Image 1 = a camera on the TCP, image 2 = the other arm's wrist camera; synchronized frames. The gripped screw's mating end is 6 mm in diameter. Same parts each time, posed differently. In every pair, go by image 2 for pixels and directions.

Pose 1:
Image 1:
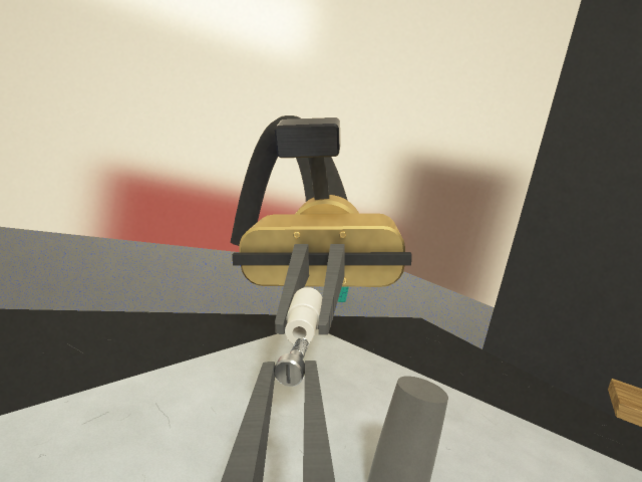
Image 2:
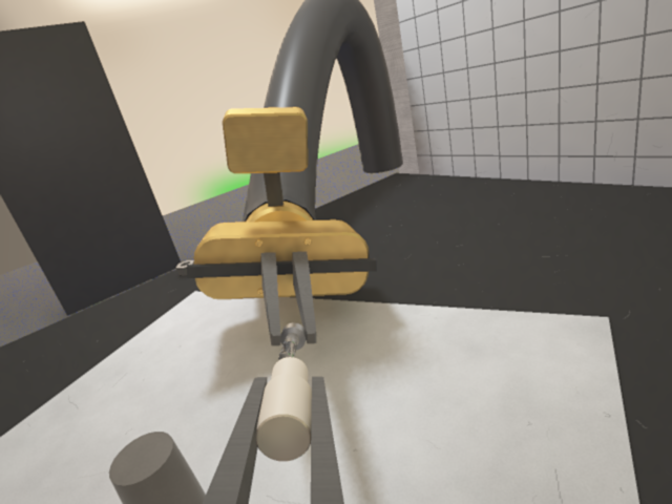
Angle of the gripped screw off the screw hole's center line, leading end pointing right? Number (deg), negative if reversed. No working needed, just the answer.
-6
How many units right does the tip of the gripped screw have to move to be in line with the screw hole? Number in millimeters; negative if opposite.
2

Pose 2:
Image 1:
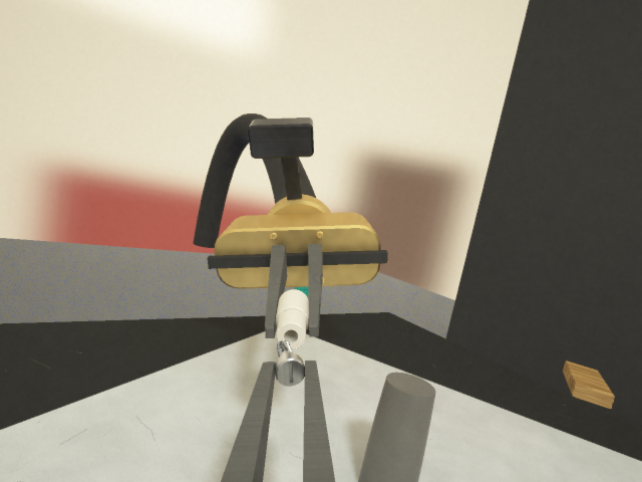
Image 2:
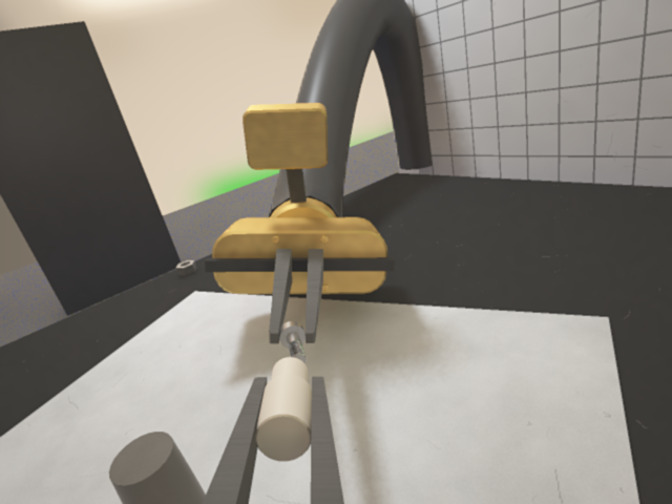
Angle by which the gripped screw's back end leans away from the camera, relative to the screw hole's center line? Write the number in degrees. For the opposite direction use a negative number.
-2
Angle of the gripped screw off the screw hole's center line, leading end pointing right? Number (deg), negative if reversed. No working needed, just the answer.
11
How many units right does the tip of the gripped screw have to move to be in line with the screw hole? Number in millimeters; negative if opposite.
-3
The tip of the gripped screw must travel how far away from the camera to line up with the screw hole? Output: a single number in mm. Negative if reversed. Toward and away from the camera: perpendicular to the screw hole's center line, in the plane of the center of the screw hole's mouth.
1

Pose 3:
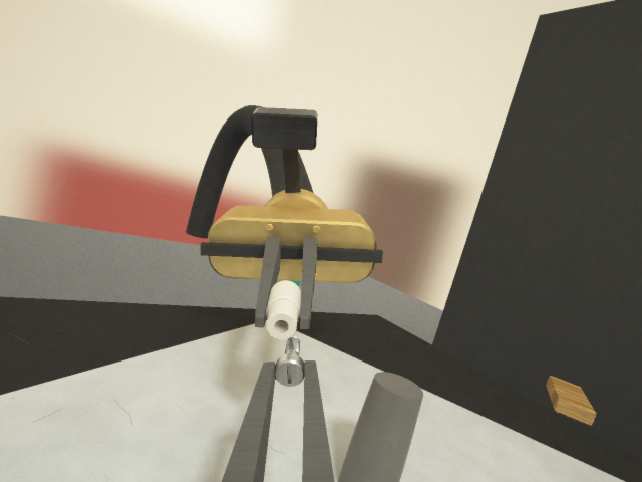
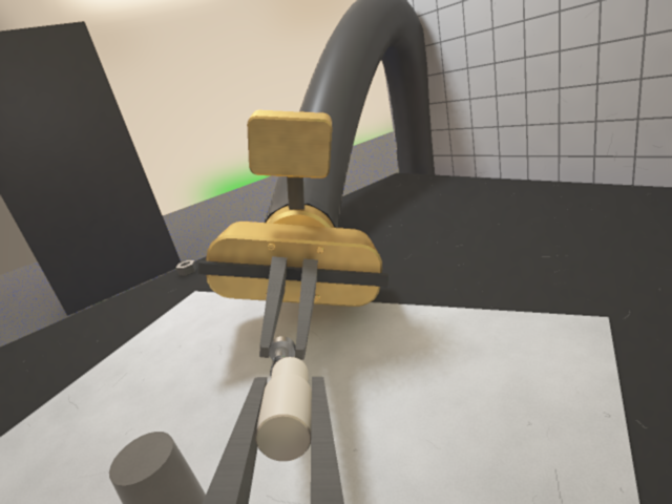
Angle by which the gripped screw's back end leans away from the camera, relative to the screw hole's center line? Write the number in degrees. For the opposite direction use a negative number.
0
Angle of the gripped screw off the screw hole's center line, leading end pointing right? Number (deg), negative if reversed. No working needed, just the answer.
-2
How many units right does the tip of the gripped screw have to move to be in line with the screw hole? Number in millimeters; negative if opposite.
5
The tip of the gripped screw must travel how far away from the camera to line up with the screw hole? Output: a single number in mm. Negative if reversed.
-5

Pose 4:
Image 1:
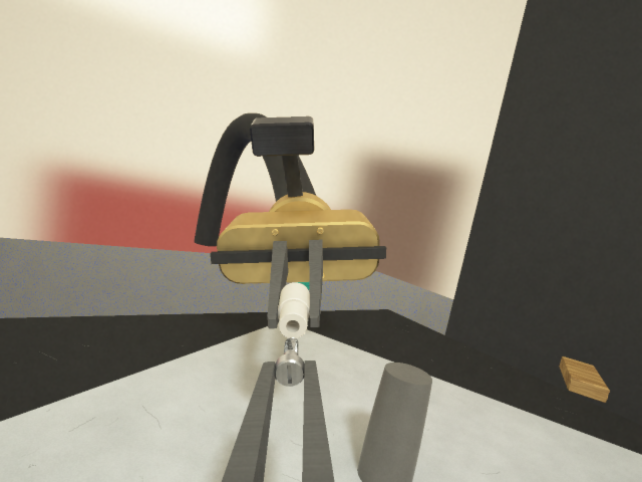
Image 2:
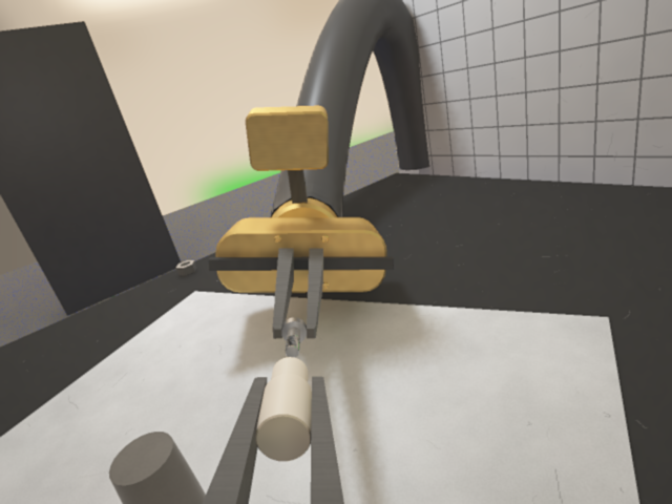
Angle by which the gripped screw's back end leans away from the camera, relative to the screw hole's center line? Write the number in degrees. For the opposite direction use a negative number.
0
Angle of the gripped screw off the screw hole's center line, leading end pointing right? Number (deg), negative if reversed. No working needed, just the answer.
0
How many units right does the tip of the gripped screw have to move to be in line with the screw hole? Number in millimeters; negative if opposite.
0
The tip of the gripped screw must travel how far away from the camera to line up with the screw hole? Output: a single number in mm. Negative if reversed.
0
